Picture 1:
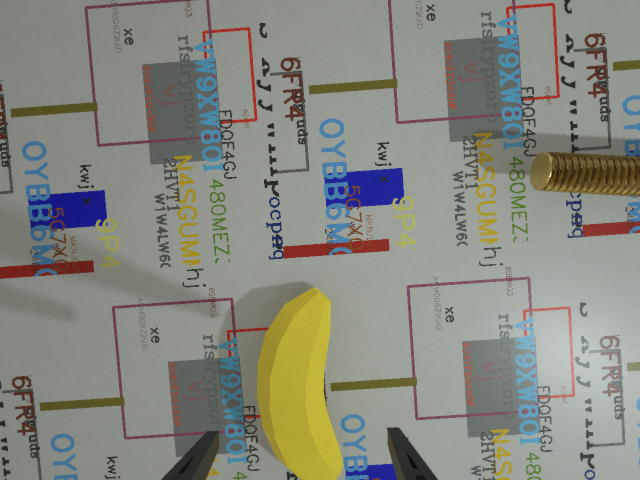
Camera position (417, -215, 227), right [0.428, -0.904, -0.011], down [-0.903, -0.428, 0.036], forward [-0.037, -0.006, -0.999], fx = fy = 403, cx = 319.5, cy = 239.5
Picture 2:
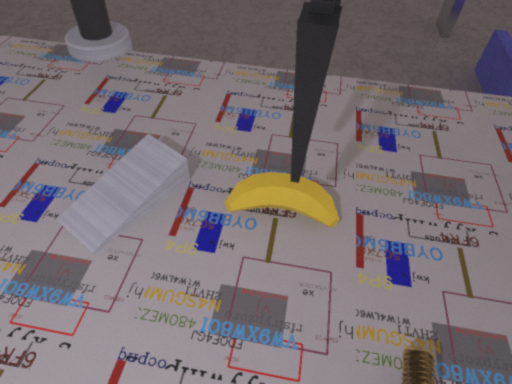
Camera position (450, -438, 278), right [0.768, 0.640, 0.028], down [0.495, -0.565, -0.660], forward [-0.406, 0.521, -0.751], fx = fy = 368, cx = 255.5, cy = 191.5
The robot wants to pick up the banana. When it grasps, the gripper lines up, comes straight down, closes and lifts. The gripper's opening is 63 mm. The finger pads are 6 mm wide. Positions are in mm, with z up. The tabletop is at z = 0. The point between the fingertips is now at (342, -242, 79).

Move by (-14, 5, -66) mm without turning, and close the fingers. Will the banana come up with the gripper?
Yes.

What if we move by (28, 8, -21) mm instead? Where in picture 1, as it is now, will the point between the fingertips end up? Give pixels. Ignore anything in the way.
(315, 345)

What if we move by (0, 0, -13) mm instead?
(304, 420)
